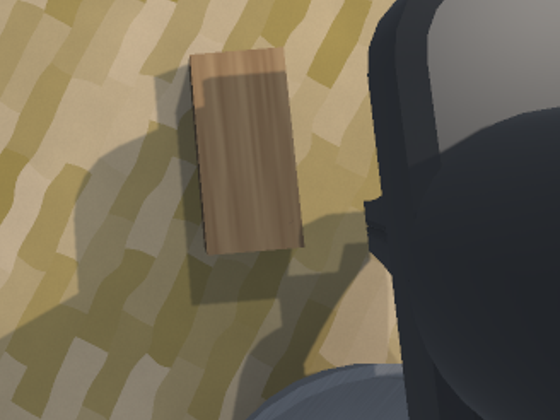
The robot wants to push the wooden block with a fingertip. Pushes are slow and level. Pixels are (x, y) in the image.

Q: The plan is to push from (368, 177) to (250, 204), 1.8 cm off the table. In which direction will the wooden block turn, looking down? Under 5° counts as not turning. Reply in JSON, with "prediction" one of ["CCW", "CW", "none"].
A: {"prediction": "CW"}

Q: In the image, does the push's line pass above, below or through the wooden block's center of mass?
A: Below it

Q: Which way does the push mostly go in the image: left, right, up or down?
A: left
